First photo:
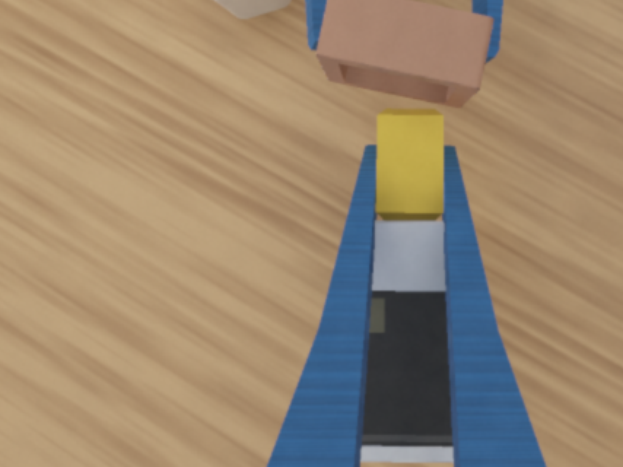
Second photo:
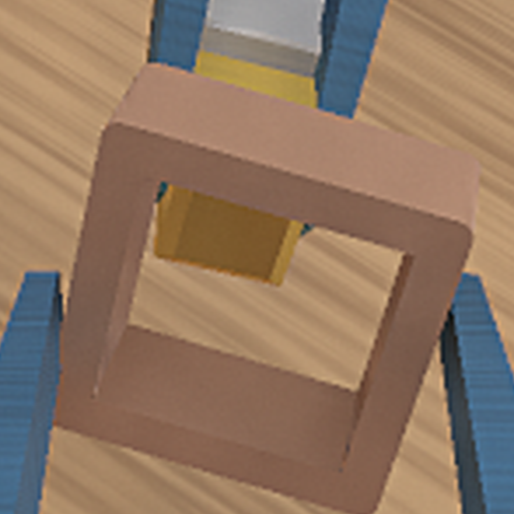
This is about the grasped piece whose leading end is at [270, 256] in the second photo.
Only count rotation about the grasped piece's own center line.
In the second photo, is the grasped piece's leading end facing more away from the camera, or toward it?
Away

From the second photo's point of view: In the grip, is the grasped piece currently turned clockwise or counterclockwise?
Clockwise
